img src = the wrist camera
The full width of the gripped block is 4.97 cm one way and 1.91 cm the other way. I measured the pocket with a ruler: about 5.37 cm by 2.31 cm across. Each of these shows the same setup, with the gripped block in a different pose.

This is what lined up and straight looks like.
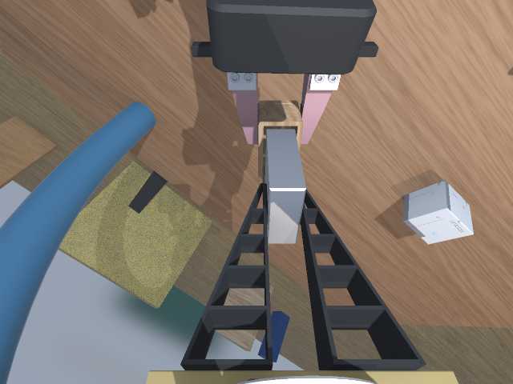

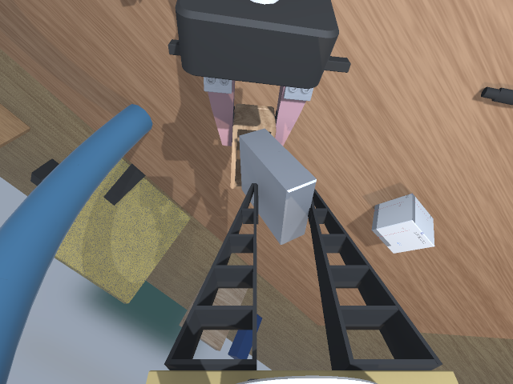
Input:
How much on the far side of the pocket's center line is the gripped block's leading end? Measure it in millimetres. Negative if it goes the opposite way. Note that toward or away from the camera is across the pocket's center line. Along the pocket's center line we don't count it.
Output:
-4

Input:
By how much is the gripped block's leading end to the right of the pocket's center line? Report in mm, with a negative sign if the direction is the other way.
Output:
0

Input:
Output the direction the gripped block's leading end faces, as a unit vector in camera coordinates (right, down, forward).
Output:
[-0.47, -0.63, 0.62]

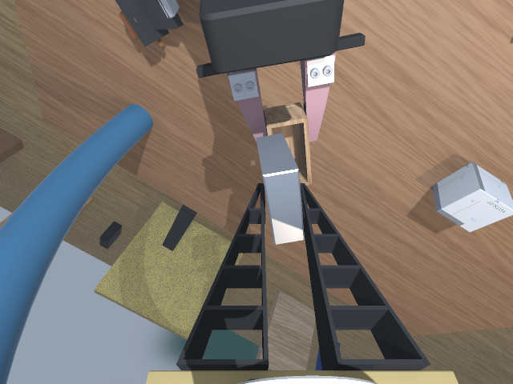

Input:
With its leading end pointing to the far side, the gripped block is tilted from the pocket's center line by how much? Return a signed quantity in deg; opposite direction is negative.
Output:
7

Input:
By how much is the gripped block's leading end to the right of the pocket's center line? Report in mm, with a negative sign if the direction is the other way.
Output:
-14

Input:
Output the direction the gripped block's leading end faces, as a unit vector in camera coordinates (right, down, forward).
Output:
[-0.06, -0.51, 0.86]

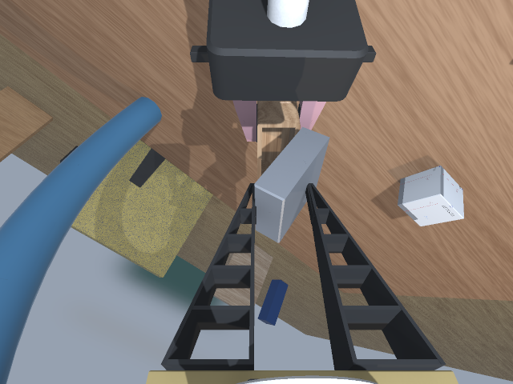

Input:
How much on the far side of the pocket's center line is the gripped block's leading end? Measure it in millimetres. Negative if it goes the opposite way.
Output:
-4

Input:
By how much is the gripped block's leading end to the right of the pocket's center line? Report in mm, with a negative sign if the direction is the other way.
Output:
25

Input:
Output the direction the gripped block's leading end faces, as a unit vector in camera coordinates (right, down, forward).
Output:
[0.55, -0.67, 0.51]

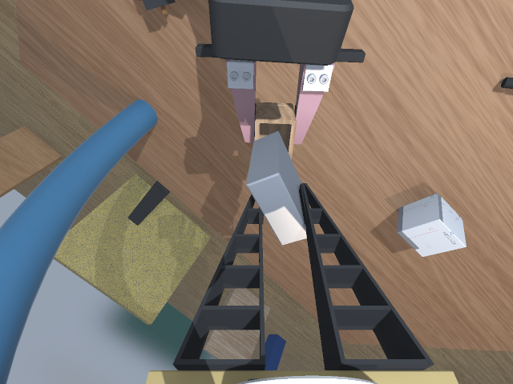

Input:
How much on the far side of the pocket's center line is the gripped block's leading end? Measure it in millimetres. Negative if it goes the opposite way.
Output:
1

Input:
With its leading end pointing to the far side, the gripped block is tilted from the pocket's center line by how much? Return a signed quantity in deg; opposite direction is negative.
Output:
6

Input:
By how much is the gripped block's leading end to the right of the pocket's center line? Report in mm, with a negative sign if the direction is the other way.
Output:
5

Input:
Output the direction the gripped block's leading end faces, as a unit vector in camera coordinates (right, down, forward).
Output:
[0.06, -0.57, 0.82]

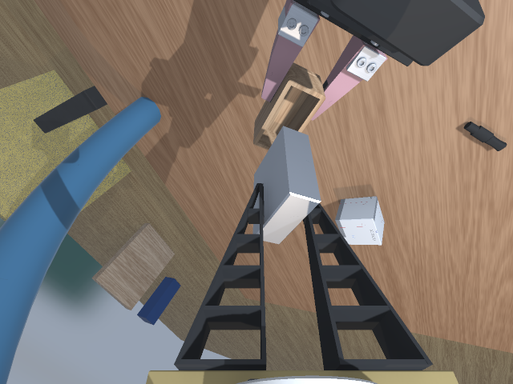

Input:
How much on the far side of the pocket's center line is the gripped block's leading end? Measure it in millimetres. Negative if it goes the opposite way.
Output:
12

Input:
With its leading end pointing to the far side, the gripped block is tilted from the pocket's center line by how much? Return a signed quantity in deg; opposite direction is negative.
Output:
0

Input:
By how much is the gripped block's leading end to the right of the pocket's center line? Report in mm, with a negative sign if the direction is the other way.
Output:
-7

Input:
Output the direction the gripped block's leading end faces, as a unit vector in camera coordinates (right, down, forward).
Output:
[0.01, -0.76, 0.65]

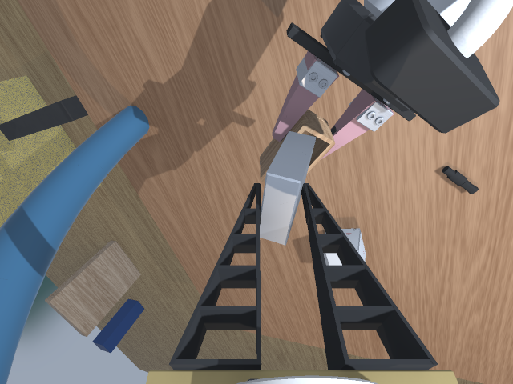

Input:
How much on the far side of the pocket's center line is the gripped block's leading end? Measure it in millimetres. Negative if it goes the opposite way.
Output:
-4

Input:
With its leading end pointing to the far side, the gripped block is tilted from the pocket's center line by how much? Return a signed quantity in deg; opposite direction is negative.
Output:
13

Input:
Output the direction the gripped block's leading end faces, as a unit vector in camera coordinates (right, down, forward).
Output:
[0.30, -0.56, 0.77]

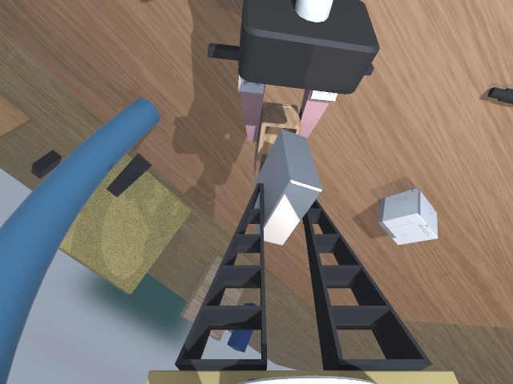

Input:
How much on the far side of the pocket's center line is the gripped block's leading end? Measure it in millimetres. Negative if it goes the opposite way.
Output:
-8

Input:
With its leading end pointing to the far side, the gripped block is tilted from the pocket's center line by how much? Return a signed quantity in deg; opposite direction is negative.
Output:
6

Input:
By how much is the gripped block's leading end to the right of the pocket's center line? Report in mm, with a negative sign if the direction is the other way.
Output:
2

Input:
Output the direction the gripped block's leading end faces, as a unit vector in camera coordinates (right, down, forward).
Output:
[-0.01, -0.64, 0.76]
